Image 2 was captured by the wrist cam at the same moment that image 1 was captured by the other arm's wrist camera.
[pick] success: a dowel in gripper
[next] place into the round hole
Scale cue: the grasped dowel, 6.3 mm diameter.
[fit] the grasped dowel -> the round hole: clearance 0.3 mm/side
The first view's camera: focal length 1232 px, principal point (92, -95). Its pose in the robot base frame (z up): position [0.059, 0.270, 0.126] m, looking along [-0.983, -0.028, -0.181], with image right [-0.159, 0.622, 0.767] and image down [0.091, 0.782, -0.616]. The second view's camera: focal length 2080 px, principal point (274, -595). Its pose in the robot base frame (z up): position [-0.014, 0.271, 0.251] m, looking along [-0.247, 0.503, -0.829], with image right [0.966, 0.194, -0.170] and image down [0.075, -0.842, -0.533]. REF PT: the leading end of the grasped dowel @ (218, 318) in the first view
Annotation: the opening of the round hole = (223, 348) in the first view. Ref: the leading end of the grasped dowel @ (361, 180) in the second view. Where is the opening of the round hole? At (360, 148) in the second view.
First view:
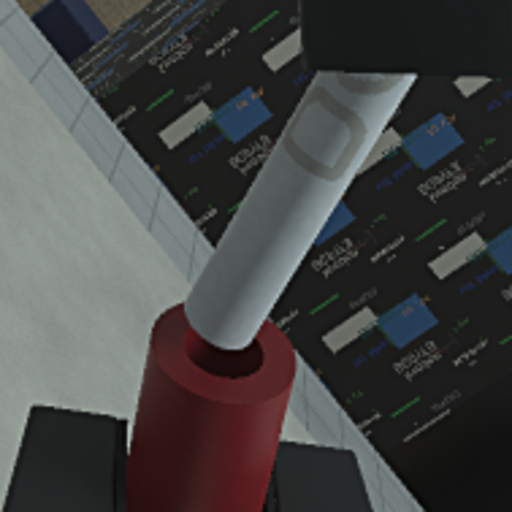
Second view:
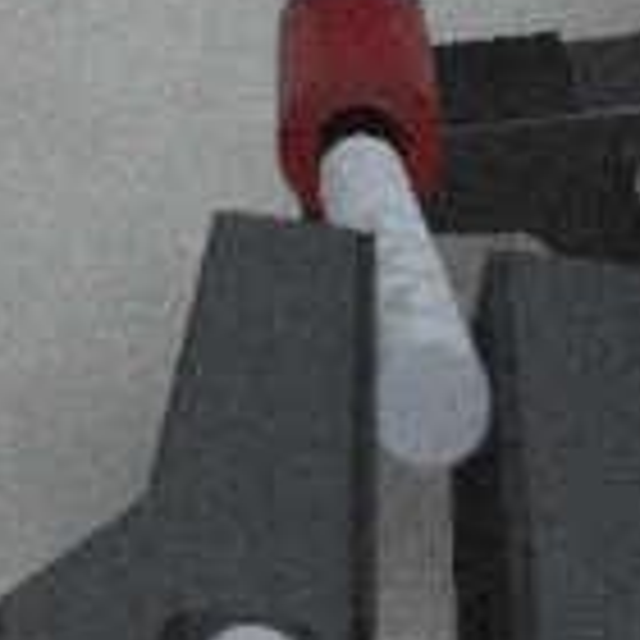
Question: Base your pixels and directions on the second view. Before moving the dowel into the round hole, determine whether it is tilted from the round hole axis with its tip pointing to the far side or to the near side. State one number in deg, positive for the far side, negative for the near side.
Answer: 15
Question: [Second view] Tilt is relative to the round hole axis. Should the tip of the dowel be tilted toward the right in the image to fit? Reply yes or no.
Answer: yes
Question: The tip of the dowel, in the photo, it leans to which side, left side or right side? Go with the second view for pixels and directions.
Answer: left
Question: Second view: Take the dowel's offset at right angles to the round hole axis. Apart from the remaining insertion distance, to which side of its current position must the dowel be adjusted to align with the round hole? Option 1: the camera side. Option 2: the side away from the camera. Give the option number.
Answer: 1
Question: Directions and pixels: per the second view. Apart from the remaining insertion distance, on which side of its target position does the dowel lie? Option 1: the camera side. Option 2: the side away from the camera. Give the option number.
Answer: 2
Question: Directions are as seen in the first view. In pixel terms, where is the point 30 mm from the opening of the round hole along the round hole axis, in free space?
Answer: (291, 36)
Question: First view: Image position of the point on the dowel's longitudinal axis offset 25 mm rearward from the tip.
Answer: (356, 91)
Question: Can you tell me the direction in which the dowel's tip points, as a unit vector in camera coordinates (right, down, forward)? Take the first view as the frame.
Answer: [-0.37, 0.83, 0.42]
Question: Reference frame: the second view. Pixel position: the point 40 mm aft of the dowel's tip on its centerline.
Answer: (422, 377)
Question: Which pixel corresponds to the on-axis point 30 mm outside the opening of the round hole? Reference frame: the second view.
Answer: (379, 400)
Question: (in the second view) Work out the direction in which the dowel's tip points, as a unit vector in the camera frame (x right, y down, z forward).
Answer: [-0.04, 0.10, 0.99]
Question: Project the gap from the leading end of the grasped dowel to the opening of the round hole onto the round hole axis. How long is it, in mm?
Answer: 2.9 mm
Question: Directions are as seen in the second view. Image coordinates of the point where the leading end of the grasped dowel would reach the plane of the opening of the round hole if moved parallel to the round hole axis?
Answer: (360, 159)
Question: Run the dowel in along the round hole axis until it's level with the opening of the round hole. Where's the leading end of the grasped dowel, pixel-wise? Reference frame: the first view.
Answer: (213, 346)
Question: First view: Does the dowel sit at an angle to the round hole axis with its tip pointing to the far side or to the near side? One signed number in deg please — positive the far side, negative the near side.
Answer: 1
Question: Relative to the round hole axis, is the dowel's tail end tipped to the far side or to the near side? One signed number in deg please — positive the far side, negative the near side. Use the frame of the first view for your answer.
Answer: -1
